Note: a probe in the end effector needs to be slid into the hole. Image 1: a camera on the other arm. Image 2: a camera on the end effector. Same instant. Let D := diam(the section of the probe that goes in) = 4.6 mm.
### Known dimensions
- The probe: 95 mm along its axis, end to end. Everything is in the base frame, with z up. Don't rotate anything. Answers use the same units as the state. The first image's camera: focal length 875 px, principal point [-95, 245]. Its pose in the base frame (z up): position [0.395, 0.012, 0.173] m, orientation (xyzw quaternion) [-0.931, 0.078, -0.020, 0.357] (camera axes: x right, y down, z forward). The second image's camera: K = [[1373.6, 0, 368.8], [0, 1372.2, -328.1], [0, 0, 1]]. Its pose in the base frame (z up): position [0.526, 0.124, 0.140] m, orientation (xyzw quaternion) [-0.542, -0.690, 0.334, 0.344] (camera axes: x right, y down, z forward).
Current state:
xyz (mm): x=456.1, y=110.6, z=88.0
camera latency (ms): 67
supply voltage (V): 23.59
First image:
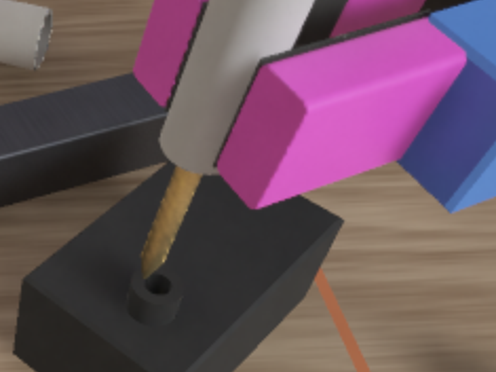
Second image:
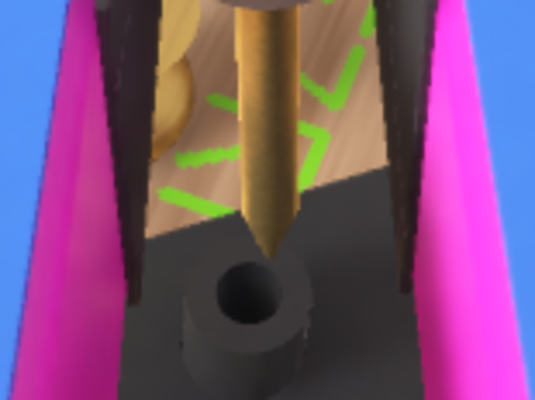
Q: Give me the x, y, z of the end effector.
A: x=456.1, y=110.6, z=88.0
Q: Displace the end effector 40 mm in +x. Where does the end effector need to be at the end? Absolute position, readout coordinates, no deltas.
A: x=496.1, y=110.6, z=88.0
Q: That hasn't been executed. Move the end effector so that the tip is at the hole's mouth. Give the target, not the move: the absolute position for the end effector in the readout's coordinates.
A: x=458.9, y=109.6, z=86.6
